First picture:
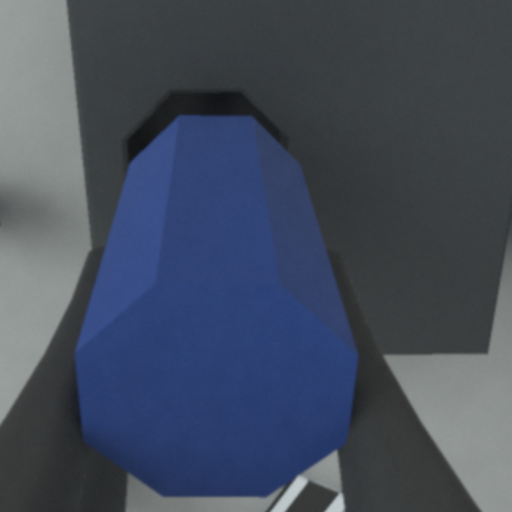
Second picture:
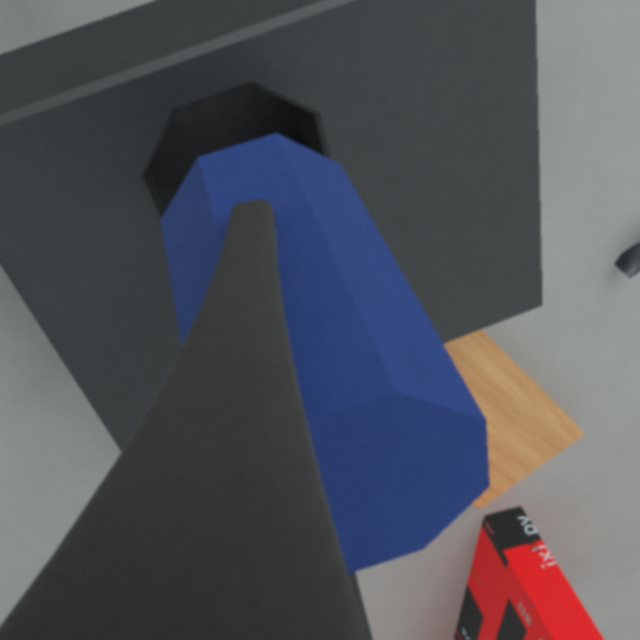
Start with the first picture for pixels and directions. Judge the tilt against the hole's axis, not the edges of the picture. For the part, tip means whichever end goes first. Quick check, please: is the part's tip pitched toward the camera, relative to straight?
Yes

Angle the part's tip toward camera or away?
away

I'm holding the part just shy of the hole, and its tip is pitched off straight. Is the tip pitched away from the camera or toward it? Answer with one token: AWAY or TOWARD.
TOWARD

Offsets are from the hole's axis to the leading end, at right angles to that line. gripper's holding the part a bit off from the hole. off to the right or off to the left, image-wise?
to the right

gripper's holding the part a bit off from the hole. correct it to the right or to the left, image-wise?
to the left

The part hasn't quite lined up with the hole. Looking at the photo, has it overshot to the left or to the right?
It has overshot to the right.
